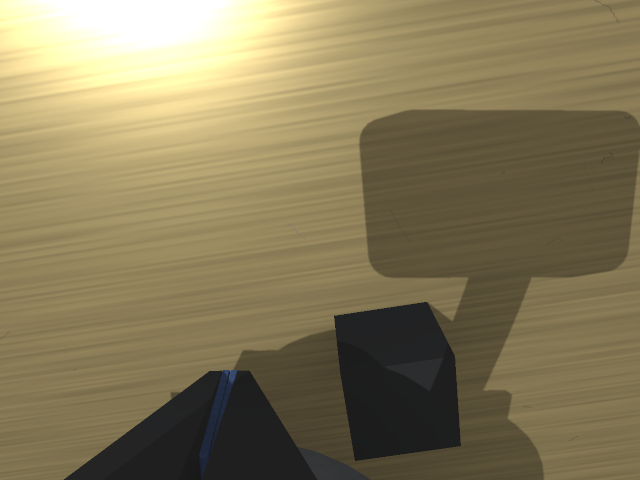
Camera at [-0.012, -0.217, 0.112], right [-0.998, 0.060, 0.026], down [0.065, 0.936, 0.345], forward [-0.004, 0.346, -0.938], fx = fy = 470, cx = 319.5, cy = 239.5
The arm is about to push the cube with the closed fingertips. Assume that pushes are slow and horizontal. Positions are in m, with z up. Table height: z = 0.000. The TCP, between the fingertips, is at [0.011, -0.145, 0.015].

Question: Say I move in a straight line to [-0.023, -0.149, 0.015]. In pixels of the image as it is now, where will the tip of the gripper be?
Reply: [369, 365]

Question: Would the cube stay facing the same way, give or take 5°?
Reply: No.
